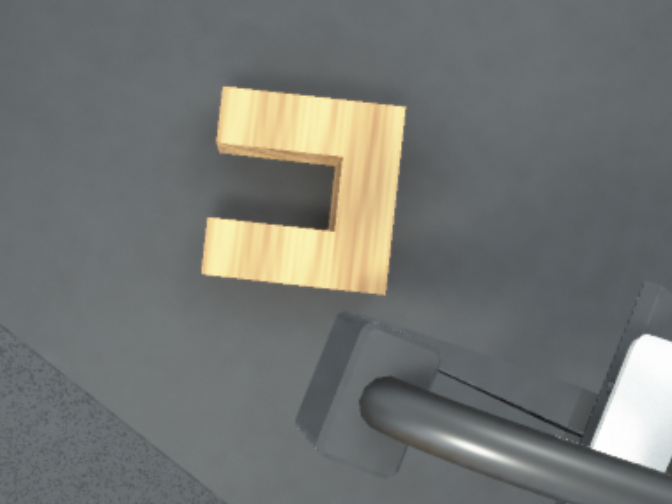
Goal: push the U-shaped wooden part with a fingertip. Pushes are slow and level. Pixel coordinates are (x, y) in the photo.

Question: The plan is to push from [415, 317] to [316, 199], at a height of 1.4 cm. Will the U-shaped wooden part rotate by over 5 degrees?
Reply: Yes
